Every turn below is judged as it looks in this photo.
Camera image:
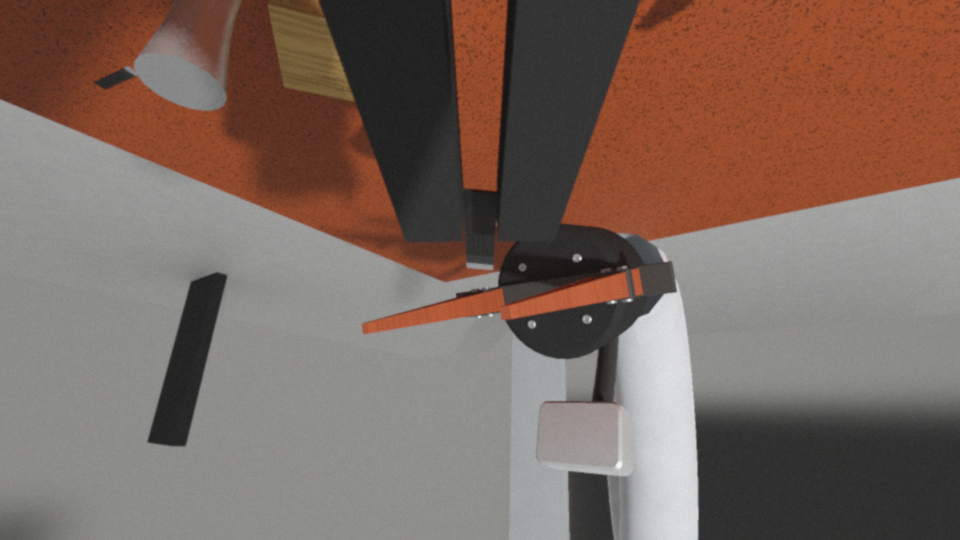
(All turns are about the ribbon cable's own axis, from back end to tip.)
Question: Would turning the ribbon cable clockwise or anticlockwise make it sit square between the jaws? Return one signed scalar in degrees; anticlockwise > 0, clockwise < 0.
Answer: 6.2
